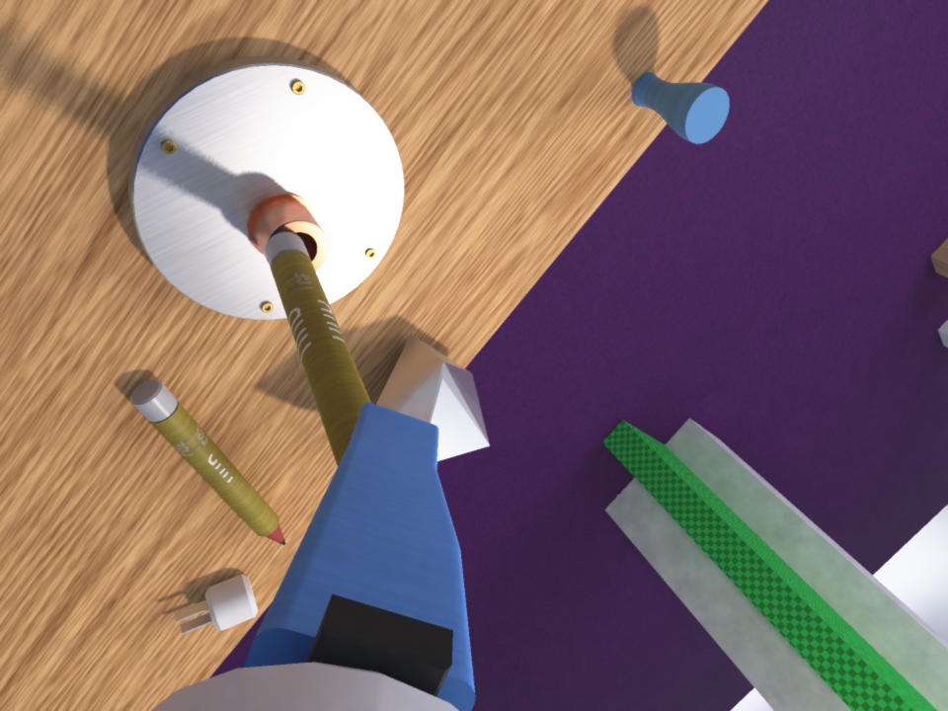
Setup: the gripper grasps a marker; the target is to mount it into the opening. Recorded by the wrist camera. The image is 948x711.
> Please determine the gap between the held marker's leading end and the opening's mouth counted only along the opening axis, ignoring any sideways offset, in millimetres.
0.8
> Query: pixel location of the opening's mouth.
[298, 250]
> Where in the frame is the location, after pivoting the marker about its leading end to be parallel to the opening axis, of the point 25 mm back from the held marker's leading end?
[302, 277]
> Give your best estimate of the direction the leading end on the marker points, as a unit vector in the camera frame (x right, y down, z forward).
[-0.39, -0.62, 0.68]
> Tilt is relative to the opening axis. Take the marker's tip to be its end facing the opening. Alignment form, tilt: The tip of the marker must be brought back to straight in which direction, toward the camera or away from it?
The tip must be brought back 2° away from the camera.
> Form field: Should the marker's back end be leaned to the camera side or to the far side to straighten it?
The back end should be leaned 2° to the camera side.
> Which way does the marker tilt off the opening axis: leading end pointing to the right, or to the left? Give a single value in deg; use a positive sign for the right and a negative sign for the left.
6
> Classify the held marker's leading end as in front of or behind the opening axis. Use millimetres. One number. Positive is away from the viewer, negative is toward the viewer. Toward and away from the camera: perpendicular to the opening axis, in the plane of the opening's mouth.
-4.4
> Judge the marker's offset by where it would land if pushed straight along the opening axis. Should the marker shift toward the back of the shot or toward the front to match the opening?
Toward the back
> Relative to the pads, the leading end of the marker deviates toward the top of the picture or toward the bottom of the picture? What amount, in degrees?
10 deg up
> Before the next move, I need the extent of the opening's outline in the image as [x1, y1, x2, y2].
[278, 232, 317, 268]
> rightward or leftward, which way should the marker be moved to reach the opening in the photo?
rightward
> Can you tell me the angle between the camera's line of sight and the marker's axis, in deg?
32
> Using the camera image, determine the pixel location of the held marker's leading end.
[284, 248]
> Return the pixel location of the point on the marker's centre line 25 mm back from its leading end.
[297, 282]
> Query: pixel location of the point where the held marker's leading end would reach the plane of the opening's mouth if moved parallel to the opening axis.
[283, 247]
